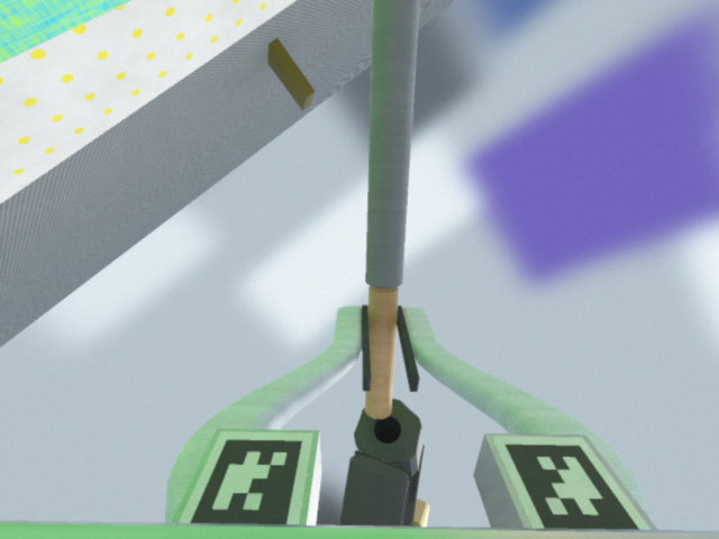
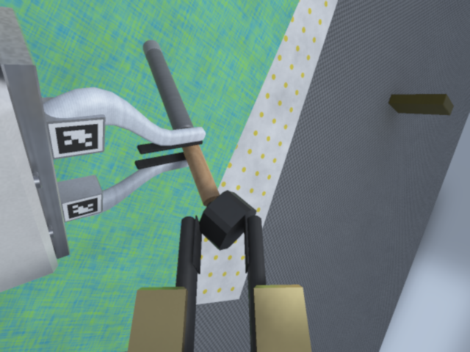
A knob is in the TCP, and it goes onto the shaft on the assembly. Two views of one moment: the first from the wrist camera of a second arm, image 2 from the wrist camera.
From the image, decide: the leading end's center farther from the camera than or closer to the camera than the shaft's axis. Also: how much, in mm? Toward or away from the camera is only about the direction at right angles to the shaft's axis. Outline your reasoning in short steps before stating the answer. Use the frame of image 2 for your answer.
Image 2: leading end at [216, 210], shaft at [213, 203]
Image 1: leading end at [387, 429], shaft at [378, 412]
Let g be the gap along the axis, d the offset away from image 2's camera, and s the offset to the right in image 2
s ≈ 0.2 mm
In image 2 it looks 3.0 mm out along the axis: 0.91 g + 0.42 d = 3.0
In image 1 it looks 3.3 mm across the axis (right is positive): -0.91 d + 0.41 s = 3.3
Solving: g = 4.9 mm, d = -3.5 mm
So: closer, 3.5 mm

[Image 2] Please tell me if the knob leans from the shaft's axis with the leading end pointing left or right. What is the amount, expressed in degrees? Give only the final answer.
left, 25°

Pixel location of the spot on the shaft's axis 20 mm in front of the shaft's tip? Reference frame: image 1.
[375, 461]

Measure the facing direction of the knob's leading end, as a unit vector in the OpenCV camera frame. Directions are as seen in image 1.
[-0.16, -0.78, -0.60]

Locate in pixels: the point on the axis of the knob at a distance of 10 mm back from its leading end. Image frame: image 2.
[232, 224]

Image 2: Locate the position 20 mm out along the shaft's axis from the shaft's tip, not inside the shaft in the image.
[229, 243]

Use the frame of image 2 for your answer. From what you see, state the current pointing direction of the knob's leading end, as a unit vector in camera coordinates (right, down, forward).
[-0.73, -0.59, 0.36]

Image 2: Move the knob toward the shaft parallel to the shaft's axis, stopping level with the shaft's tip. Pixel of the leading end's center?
[212, 200]

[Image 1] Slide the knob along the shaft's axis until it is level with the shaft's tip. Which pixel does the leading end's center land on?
[388, 416]

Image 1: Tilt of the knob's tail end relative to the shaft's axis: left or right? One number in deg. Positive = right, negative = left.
8

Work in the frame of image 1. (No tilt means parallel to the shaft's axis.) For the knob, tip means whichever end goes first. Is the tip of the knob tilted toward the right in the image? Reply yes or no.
no
